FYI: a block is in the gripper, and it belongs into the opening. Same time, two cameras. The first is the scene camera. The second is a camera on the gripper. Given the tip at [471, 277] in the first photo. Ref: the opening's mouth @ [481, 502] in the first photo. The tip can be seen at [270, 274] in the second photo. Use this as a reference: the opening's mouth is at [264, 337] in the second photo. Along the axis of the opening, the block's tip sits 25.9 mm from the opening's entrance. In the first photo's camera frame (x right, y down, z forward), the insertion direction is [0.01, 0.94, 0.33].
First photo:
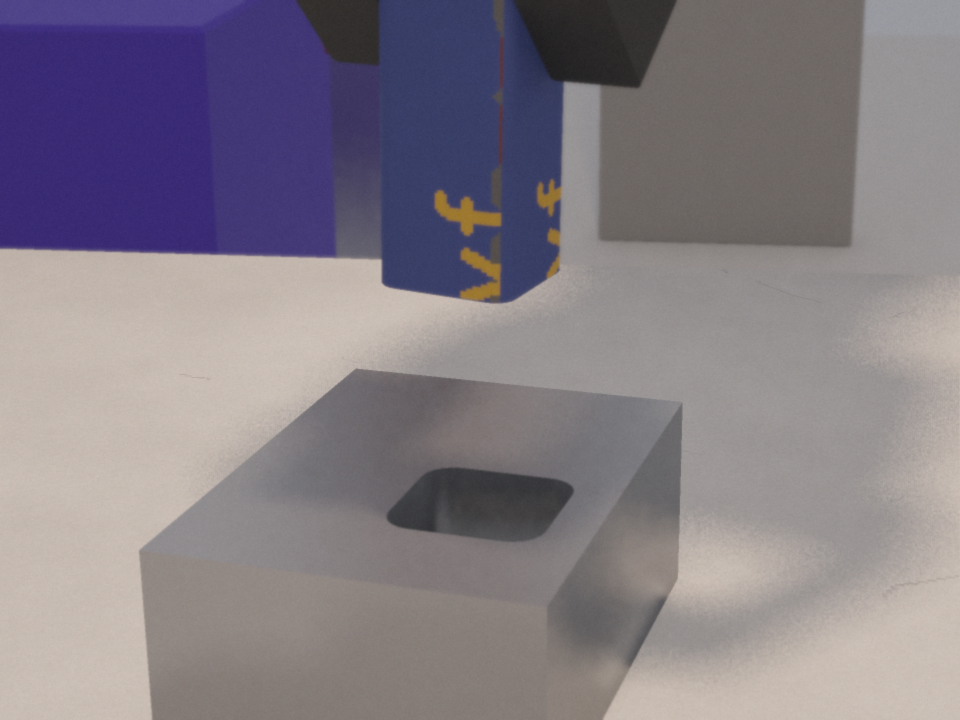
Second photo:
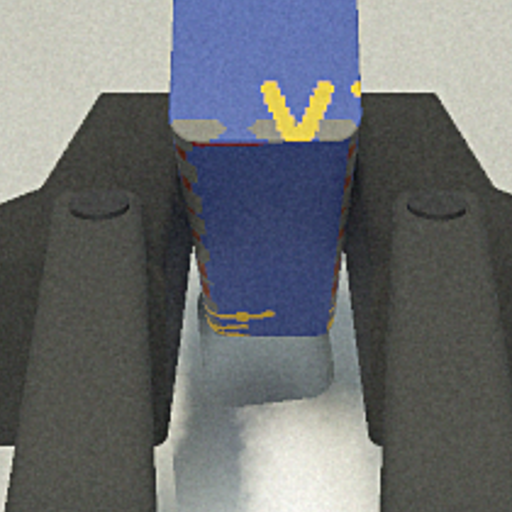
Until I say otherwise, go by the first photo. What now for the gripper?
Twist the block 7.1 degrees counterclockwise, as seen from its tail end. Then slide it straight in.

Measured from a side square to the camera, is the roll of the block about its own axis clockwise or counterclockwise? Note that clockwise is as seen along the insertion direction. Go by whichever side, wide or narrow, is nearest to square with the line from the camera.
Clockwise

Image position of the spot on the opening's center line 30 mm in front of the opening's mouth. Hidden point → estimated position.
[478, 237]

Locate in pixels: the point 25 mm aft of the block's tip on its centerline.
[473, 37]

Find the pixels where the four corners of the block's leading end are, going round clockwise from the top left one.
[373, 286], [439, 250], [566, 268], [506, 306]

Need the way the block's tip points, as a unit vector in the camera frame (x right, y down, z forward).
[-0.01, 0.94, 0.33]

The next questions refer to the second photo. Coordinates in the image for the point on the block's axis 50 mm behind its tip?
[266, 97]

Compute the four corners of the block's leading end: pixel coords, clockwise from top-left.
[209, 214], [332, 214], [335, 336], [206, 336]

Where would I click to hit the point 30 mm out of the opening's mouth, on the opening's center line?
[267, 270]

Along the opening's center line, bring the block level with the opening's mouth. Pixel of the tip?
[268, 331]

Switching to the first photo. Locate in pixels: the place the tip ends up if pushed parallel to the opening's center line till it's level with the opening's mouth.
[474, 504]

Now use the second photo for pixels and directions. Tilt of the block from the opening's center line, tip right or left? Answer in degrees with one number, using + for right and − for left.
1.2

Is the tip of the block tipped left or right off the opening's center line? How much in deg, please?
Right, 1.2 degrees
